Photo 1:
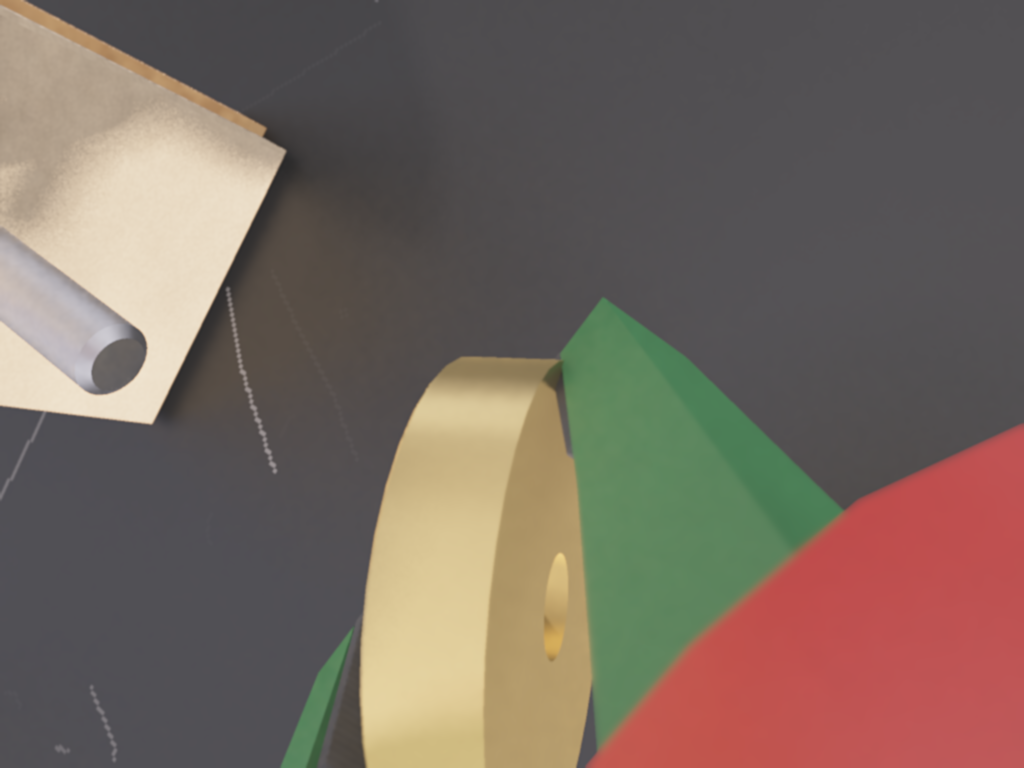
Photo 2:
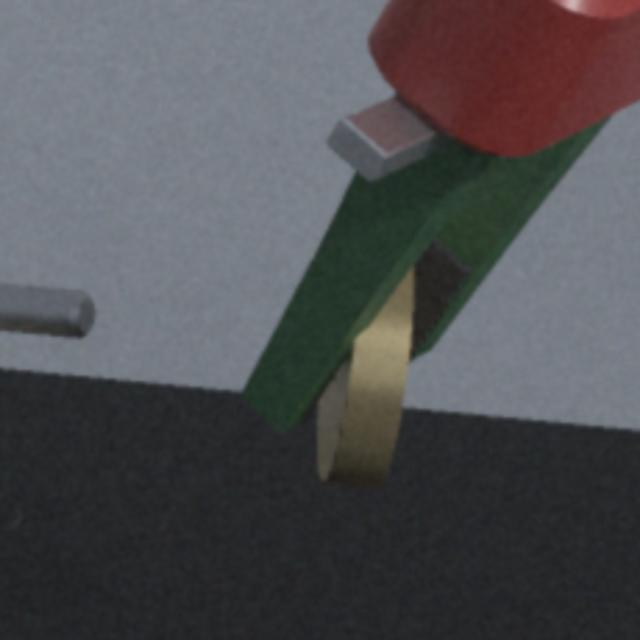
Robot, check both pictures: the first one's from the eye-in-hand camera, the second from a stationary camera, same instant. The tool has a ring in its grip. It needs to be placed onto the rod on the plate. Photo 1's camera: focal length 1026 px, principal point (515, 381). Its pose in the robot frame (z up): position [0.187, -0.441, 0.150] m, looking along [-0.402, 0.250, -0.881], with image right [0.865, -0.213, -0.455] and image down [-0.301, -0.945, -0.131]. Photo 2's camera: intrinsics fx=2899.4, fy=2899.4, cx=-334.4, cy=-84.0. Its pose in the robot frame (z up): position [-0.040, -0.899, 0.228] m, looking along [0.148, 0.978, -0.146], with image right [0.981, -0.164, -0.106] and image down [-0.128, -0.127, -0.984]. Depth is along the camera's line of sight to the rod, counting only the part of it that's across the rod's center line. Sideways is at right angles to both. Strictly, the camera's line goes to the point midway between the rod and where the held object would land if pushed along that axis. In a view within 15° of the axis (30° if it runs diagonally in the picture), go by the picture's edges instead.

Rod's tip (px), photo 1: (118, 364)
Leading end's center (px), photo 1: (457, 597)
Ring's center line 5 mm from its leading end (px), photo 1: (510, 602)
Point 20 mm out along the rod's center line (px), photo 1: (233, 455)
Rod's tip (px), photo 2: (87, 315)
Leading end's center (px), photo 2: (336, 354)
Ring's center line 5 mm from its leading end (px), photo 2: (366, 359)
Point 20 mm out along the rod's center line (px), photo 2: (186, 324)
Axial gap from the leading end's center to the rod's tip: 47.8 mm
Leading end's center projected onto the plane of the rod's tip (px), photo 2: (92, 331)
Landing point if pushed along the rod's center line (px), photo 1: (147, 359)
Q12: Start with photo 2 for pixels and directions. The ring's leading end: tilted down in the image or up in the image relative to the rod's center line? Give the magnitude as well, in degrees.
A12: Up, 3°
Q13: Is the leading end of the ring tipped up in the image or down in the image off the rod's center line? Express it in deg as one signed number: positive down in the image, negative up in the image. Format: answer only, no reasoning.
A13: -3
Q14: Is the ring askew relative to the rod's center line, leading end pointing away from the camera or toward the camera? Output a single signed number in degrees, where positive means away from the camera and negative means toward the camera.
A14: -30
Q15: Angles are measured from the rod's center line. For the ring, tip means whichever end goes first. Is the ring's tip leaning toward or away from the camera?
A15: It's leaning toward the camera.
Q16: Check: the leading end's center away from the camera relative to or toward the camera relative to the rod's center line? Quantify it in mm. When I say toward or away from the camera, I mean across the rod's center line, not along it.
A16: Away, 2.4 mm
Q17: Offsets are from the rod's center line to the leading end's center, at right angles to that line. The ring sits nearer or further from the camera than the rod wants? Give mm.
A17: Further, 2.4 mm.
